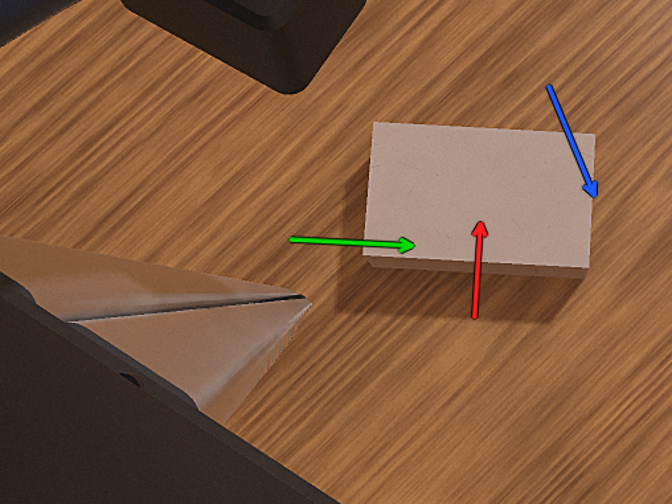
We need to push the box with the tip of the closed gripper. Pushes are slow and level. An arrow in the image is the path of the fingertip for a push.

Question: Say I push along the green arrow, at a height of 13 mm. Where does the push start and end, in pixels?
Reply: From [291, 239] to [411, 245]

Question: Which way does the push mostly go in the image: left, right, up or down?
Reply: right

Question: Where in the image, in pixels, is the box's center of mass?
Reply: [481, 202]

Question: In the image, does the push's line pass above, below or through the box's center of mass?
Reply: Below it

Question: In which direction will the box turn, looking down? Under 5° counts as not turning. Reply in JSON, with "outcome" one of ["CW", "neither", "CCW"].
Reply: {"outcome": "CCW"}
